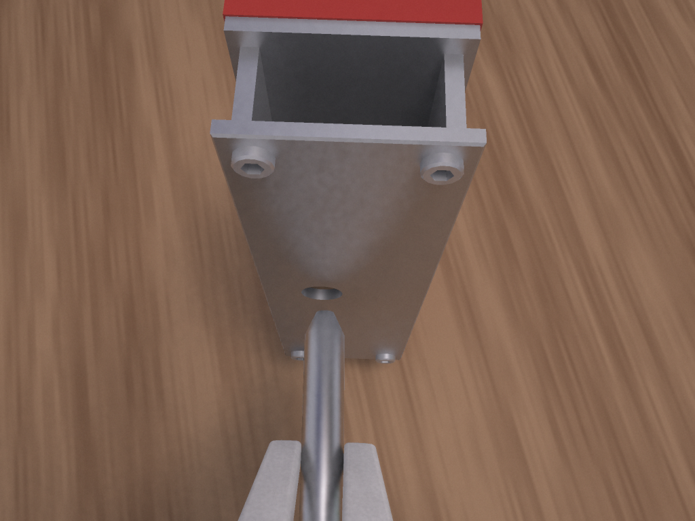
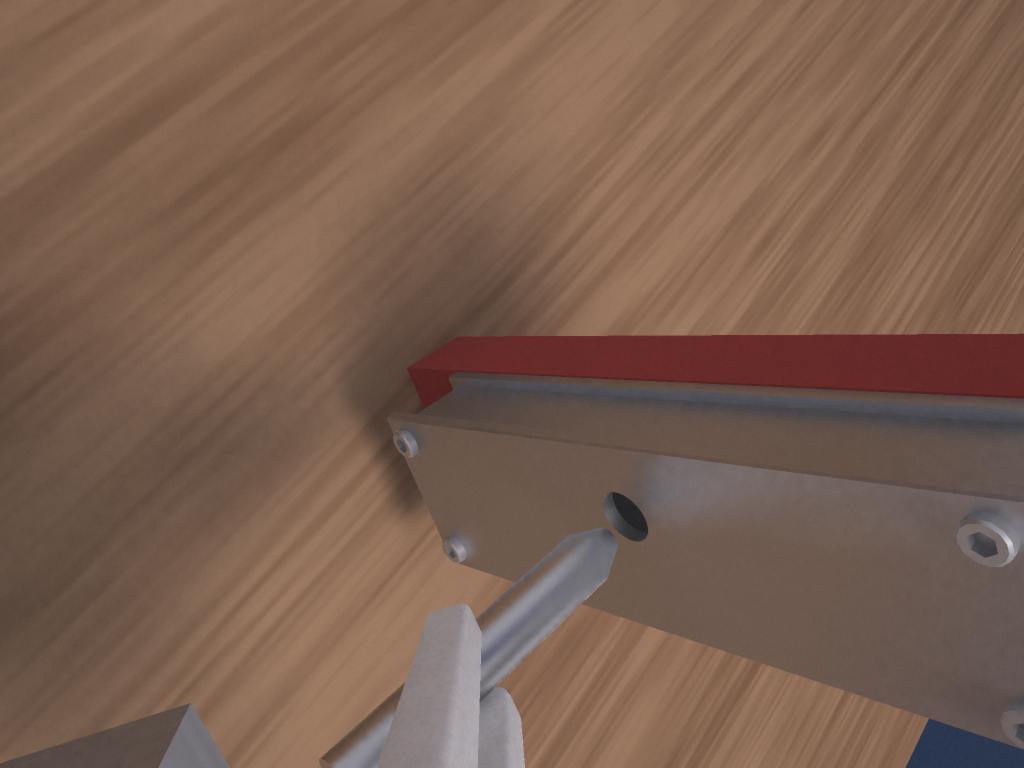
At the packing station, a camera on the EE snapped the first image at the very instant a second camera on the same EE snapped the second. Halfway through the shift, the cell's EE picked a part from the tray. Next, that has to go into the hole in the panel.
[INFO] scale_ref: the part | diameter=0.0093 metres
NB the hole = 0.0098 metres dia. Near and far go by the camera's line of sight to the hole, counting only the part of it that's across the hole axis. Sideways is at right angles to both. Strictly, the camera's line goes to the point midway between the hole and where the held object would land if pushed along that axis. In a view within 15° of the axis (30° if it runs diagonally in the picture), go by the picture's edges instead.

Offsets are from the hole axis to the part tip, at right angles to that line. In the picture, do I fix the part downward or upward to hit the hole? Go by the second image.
Fix it upward in the picture.
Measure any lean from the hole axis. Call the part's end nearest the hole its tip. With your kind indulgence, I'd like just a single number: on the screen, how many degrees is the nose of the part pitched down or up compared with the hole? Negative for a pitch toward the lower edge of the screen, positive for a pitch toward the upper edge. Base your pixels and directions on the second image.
+2°
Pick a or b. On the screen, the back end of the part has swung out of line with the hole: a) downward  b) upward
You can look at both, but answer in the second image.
a
